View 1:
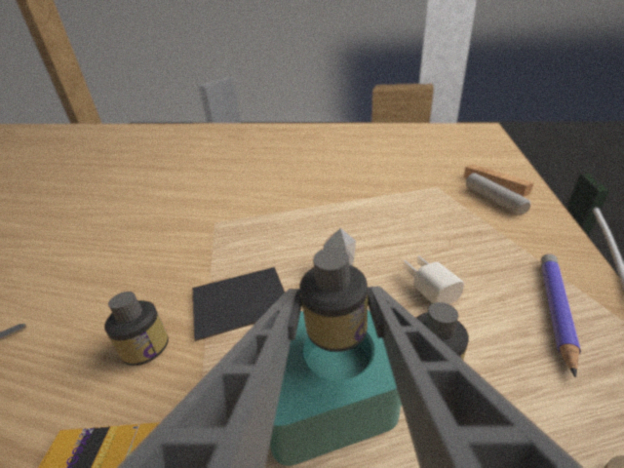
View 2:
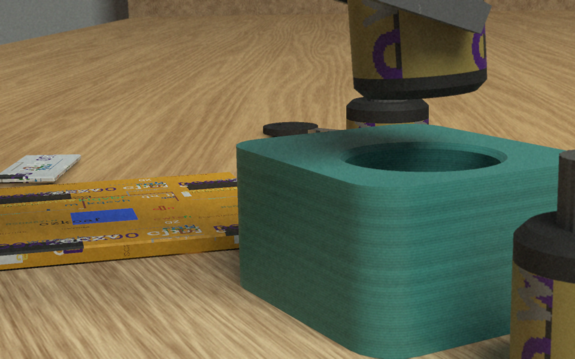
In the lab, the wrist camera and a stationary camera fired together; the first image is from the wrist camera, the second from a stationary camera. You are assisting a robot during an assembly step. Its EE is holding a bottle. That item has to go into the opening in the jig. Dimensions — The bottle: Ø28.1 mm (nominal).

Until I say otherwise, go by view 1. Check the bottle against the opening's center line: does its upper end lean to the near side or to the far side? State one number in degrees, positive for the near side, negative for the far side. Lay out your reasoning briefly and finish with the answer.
Lower end at (336, 328)
30 mm back along its center line: (332, 281)
If it were straight, that would be at (334, 278)
The difference has a component of 2.8 px to the near side
At about 1.57 px/mm, that's 2.8 / 1.57 = 1.8 mm
Its upper end leans asin(1.8 / 30) = 3° that way, so its lower end points to the far side
So: +3

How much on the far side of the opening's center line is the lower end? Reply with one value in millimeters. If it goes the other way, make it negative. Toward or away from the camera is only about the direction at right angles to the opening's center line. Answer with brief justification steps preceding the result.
View 1: lower end at (336, 328), opening at (337, 347)
View 2: lower end at (420, 92), opening at (422, 155)
Let g be the gap along the axis, d the offset away from view 1's camera, and s the offset to the right in view 1
s ≈ 0.1 mm
In view 1 it looks 8.2 mm out along the axis: 0.63 g + 0.78 d = 8.2
In view 2 it looks 13.5 mm out along the axis: 0.98 g + 0.06 d - 0.17 s = 13.5
Solving: g = 13.8 mm, d = -0.7 mm
So: -0.7

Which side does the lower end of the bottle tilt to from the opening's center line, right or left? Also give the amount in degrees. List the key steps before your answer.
Lower end at (336, 328)
30 mm back along its center line: (332, 281)
If it were straight, that would be at (334, 278)
The difference has a component of 2.1 px left
At about 2.43 px/mm, that's 2.1 / 2.43 = 0.9 mm
Its upper end leans asin(0.9 / 30) = 2° that way, so its lower end points right
So: 2 degrees right
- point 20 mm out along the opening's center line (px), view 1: (336, 317)
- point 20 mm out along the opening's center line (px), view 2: (422, 62)
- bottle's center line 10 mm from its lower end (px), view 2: (417, 45)
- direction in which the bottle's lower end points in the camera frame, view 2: [0.08, 0.98, 0.19]
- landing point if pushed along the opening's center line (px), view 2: (419, 155)
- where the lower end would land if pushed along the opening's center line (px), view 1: (337, 348)

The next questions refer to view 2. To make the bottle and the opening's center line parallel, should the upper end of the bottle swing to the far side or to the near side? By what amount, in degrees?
0 degrees

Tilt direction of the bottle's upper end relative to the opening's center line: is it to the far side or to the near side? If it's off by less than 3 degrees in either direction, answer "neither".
neither
